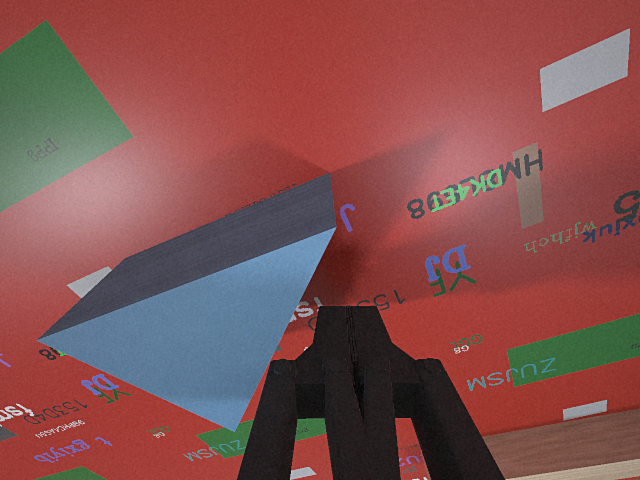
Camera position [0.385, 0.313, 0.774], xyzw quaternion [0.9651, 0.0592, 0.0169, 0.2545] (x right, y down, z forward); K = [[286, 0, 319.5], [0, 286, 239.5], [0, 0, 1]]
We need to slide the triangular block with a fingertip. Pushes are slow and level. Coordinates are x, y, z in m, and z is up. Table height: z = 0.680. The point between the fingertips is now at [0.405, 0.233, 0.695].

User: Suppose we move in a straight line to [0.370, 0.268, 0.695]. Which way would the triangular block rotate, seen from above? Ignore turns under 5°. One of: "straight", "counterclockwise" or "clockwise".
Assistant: counterclockwise

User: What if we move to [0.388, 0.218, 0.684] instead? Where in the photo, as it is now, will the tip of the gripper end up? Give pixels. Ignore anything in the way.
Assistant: [299, 324]
